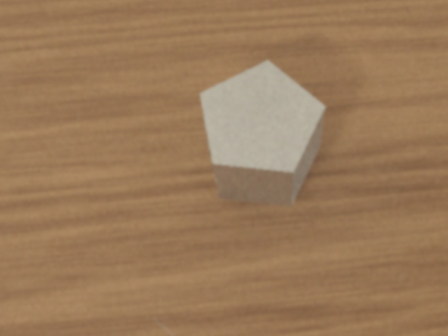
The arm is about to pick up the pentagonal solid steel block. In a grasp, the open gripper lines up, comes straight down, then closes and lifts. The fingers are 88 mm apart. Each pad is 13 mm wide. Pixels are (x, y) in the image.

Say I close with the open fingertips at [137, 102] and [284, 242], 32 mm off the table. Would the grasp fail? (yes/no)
yes
